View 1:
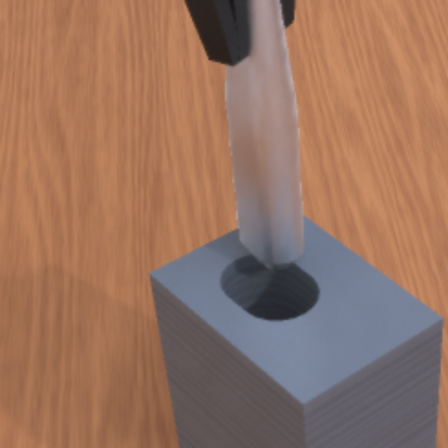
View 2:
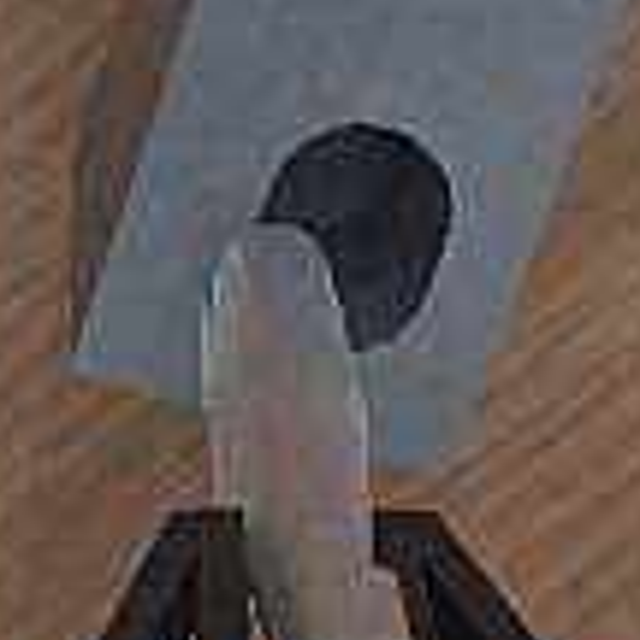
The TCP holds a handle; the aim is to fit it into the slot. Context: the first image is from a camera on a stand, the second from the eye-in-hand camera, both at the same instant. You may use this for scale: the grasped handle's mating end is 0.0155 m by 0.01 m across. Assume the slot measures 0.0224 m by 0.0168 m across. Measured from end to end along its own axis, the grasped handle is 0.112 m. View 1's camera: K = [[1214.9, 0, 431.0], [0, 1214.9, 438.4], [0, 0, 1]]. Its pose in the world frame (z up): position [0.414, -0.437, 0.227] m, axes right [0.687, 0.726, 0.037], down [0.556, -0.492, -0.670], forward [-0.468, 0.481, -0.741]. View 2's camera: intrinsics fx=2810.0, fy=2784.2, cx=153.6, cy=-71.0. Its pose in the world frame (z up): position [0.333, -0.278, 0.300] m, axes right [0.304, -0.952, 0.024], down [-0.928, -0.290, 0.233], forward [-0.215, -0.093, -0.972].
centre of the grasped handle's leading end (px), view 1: [272, 256]
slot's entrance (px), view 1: [269, 286]
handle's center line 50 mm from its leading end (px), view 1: [256, 39]
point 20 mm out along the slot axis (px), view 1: [263, 206]
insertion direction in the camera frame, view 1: [-0.04, 0.67, 0.74]
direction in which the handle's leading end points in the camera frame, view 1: [-0.04, 0.67, 0.74]
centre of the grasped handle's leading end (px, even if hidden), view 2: [260, 289]
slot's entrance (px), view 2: [349, 240]
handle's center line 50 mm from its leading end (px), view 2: [304, 532]
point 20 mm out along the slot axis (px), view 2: [371, 322]
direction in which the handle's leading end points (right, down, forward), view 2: [-0.03, -0.23, 0.97]
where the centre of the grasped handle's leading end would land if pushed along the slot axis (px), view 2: [260, 289]
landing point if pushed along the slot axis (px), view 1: [272, 257]
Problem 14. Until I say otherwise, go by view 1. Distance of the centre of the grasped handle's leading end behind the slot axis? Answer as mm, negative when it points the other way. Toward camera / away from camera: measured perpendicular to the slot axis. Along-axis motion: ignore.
+9
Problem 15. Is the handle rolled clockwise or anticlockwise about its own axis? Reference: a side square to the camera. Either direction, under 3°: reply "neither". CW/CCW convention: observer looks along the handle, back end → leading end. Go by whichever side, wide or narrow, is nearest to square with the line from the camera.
anticlockwise
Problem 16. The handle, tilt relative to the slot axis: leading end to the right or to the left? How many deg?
0.0°
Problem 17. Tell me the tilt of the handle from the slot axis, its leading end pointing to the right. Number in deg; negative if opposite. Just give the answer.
0.0
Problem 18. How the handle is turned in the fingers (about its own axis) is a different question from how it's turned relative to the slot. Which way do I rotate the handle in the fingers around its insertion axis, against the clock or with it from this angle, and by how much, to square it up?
Against the clock, 17.7°
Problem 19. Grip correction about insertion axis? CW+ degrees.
-17.7°
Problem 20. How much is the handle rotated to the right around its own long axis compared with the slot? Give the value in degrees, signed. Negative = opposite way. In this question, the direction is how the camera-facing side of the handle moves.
0.0
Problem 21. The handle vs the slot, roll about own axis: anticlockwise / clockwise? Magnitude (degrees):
0.0°
